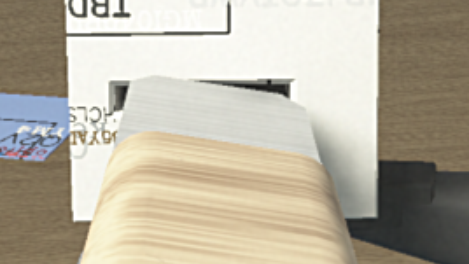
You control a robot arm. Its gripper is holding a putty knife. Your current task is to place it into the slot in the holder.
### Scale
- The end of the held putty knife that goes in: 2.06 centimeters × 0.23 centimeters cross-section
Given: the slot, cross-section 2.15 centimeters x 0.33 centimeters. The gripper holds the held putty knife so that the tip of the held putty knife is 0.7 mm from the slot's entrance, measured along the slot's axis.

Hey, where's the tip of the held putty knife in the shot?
[216, 89]
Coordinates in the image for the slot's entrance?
[202, 98]
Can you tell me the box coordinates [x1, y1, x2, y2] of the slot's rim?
[114, 84, 290, 112]
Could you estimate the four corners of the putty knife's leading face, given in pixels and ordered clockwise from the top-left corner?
[154, 74], [280, 94], [278, 103], [152, 83]
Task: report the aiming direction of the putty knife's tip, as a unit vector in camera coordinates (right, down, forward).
[0.00, -0.21, 0.98]
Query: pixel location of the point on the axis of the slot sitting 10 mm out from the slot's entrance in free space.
[202, 118]
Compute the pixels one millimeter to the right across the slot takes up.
8.2
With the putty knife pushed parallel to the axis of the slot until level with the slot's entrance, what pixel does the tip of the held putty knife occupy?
[216, 87]
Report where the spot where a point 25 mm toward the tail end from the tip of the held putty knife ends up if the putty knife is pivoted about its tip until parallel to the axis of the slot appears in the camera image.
[217, 140]
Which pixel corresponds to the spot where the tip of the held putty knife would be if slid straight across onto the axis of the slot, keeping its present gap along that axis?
[202, 100]
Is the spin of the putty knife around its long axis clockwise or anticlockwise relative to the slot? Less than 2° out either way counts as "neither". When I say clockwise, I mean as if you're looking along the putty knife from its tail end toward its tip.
Clockwise
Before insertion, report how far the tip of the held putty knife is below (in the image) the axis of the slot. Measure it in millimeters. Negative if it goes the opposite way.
-1.4
